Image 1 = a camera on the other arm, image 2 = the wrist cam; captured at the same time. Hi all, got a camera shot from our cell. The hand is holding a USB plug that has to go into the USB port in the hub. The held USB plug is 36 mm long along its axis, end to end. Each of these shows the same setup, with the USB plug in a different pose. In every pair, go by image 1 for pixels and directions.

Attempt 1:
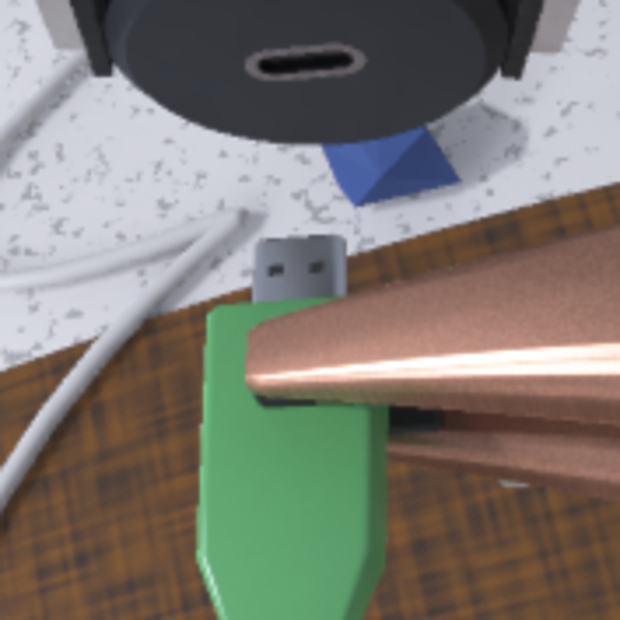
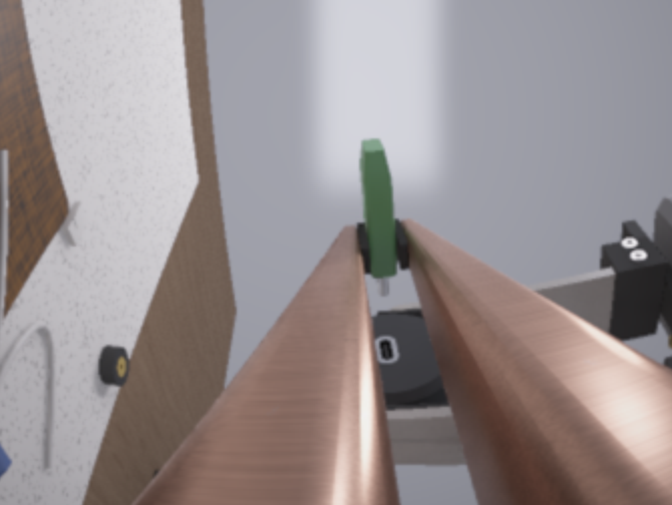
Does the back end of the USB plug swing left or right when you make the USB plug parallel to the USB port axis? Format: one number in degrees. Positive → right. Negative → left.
0
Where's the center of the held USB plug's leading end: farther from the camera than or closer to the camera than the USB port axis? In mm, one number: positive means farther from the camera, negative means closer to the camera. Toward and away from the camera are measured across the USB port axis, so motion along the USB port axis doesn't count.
0
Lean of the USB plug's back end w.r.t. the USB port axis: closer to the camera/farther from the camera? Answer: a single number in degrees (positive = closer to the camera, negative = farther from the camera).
0

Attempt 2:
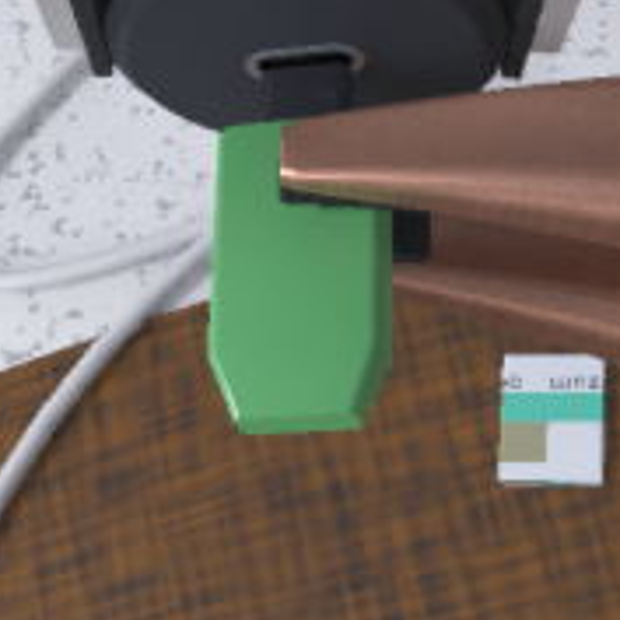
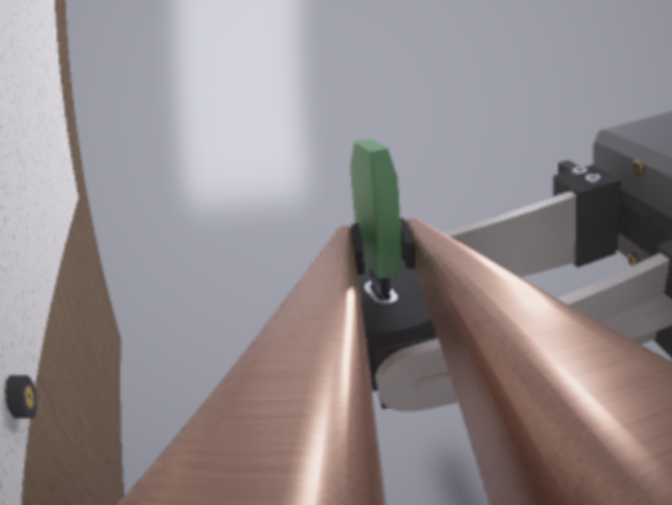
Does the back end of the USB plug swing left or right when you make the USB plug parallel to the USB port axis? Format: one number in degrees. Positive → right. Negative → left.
0
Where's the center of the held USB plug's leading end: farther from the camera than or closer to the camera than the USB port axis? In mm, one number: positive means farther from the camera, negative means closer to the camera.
0
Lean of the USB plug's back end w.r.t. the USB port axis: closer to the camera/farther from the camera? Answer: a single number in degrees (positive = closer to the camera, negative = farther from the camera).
0

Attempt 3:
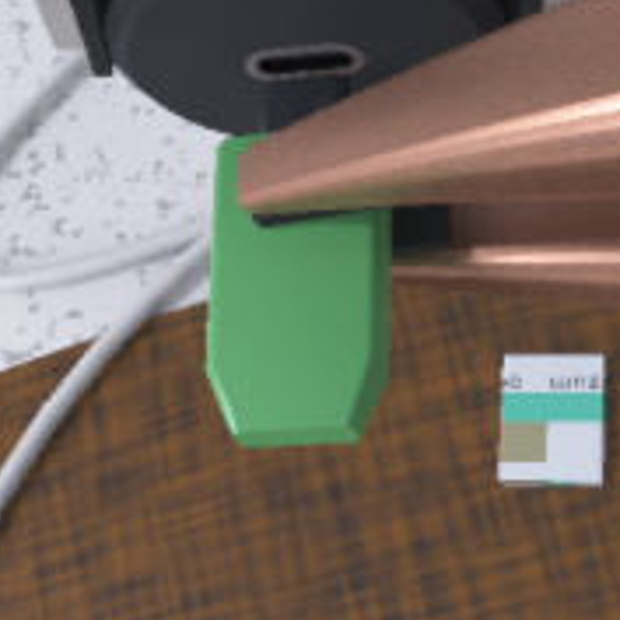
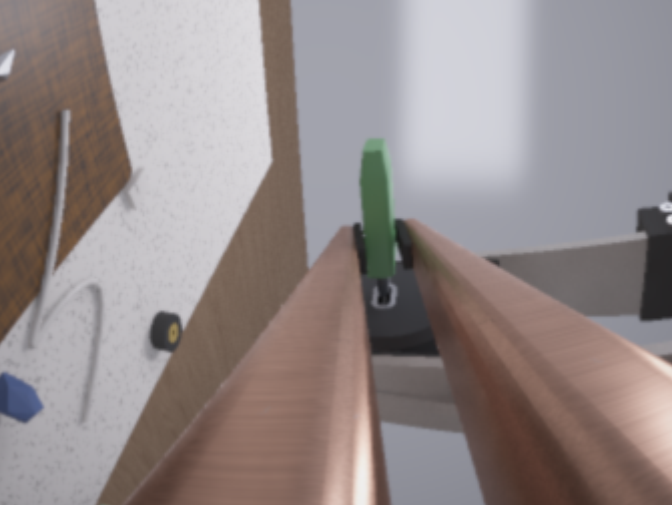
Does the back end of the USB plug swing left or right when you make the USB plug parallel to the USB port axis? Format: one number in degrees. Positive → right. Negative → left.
0
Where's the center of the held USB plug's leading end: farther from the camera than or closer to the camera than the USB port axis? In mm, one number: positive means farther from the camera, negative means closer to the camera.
0
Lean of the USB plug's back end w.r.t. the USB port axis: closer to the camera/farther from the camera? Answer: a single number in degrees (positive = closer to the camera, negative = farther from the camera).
0

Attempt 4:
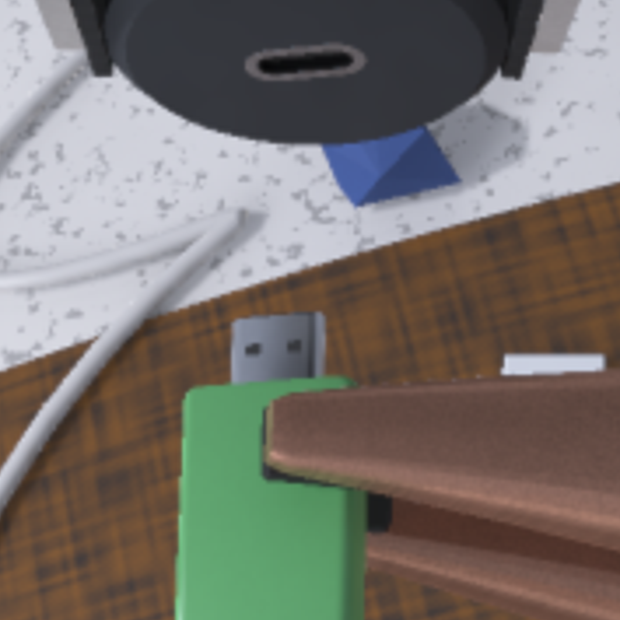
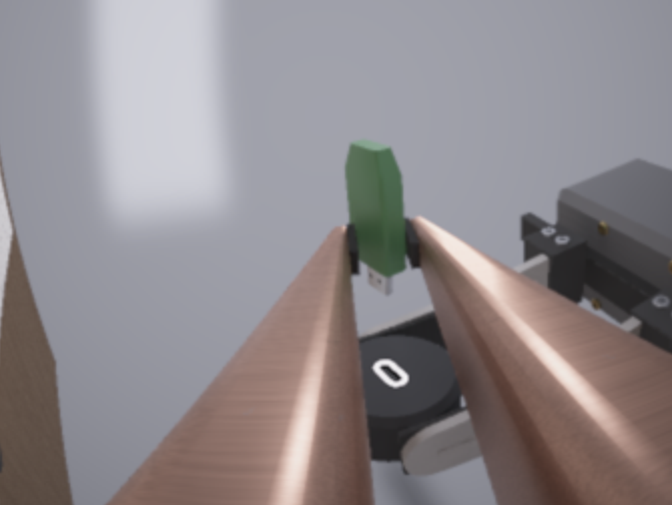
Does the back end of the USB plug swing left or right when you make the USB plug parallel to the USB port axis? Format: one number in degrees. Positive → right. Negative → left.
0
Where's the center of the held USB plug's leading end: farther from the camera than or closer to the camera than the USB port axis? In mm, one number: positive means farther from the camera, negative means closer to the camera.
1
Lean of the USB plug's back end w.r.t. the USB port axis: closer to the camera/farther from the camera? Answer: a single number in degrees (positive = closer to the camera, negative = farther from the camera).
0
